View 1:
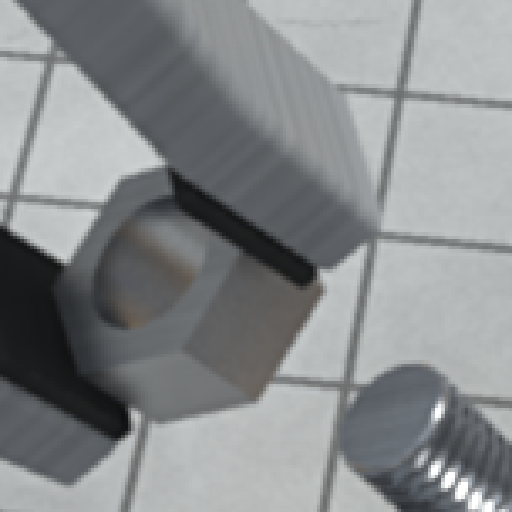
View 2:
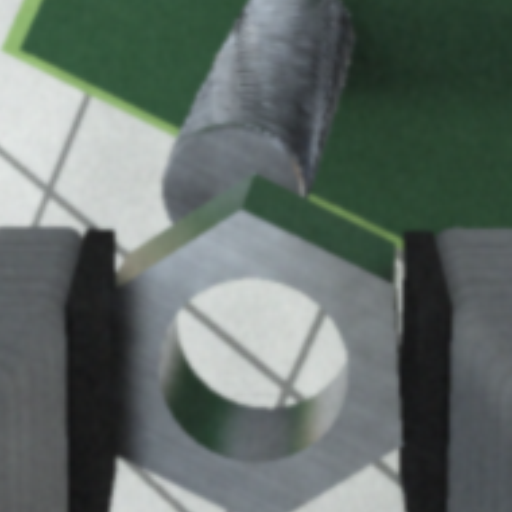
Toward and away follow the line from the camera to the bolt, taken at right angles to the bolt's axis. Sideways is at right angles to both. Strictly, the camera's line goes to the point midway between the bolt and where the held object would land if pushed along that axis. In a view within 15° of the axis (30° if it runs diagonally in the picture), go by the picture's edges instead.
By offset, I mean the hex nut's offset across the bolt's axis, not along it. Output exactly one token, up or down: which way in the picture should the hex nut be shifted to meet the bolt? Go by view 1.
up
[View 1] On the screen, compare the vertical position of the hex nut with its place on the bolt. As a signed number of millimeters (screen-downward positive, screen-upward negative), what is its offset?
+3.3 mm
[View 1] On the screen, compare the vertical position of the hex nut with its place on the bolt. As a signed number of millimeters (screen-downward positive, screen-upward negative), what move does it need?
-3.3 mm
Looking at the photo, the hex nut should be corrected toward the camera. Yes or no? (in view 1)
Yes
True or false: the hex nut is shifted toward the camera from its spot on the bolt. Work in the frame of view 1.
False
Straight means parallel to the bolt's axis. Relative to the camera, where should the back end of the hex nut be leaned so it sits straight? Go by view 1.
Away from the camera
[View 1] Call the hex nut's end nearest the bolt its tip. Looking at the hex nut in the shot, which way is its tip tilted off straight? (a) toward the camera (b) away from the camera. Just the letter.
b
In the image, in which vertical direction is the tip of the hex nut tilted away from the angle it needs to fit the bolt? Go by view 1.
Up
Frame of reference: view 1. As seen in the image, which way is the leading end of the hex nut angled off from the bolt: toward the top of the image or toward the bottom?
top
